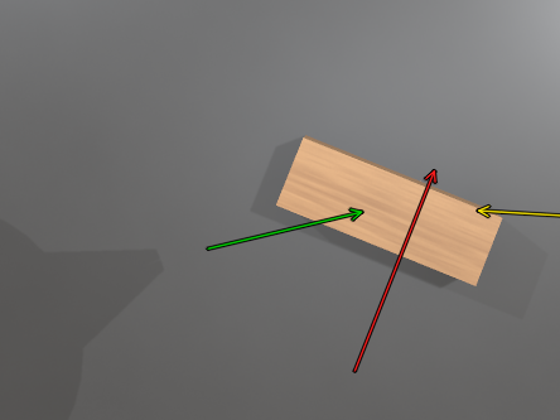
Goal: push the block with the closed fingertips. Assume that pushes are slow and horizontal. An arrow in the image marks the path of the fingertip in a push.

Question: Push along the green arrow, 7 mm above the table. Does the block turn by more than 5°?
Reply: Yes
